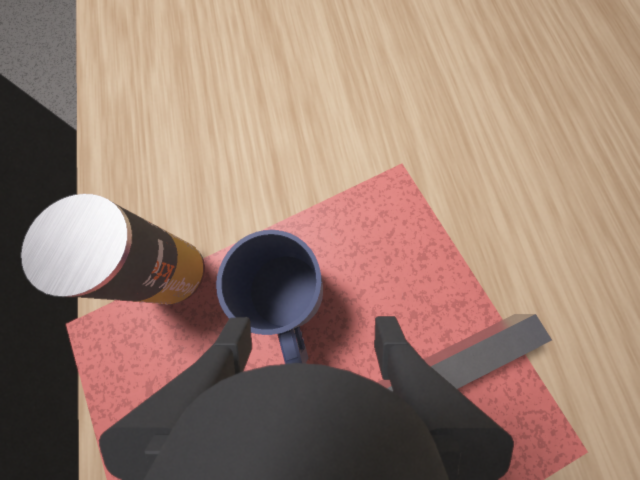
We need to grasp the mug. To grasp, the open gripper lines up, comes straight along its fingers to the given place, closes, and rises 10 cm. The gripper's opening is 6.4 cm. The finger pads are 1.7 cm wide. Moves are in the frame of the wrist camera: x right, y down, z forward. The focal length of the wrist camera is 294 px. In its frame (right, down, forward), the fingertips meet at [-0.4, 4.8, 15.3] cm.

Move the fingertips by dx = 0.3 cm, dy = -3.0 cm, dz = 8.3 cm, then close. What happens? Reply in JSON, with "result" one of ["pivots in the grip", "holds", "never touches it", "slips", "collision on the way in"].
{"result": "holds"}

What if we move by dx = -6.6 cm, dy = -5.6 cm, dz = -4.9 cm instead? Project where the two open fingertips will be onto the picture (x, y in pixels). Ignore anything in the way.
[34, 219] and [211, 216]

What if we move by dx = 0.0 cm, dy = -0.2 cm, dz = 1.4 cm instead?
[257, 322] and [369, 321]
